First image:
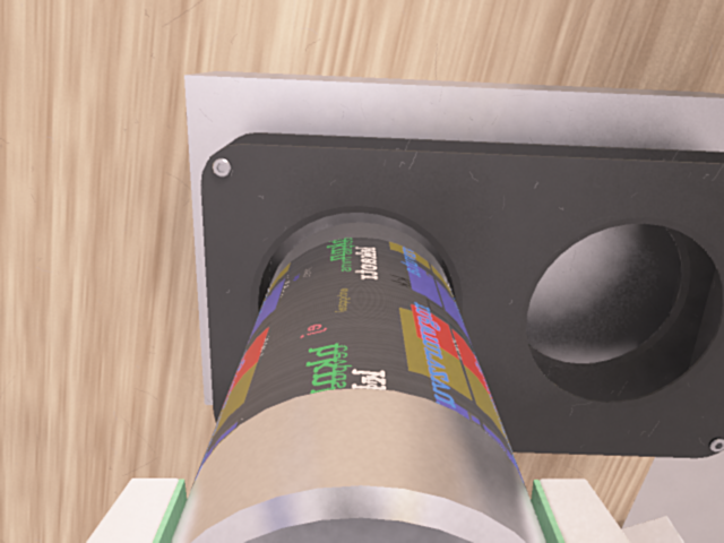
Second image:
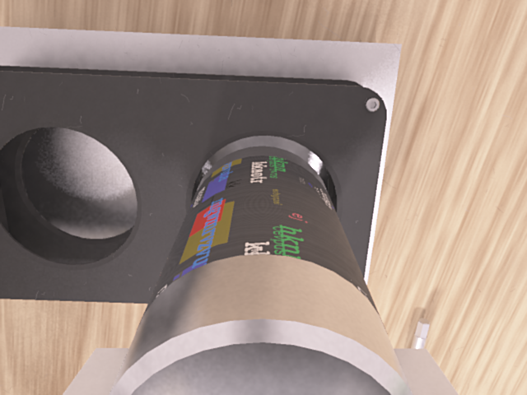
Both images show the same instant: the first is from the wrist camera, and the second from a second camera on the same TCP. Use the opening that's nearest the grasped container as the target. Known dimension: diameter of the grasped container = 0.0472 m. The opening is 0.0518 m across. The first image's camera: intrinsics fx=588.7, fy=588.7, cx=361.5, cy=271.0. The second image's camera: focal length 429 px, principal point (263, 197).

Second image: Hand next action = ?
It's lined up and straight, so push it straight in.
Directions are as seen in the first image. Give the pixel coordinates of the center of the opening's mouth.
(356, 309)
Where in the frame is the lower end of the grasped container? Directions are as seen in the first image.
(359, 307)
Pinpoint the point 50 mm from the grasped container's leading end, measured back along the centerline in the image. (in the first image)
(359, 420)
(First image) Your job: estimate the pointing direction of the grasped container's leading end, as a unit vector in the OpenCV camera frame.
[0.00, -0.35, 0.94]
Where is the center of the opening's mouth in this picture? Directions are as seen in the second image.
(264, 208)
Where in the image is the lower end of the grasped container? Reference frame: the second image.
(261, 210)
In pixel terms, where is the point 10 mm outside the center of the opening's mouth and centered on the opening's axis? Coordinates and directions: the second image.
(264, 219)
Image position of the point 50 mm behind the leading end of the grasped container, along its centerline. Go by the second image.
(261, 287)
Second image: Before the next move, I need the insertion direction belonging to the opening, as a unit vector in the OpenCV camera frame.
[0.00, -0.35, 0.94]
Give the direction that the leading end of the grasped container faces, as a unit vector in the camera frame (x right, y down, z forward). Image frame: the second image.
[0.00, -0.35, 0.94]
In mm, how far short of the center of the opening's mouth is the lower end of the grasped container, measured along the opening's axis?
0.2 mm
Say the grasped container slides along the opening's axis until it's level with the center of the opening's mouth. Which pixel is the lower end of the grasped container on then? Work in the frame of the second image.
(261, 209)
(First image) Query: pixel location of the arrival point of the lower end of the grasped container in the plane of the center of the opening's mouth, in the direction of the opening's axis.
(359, 307)
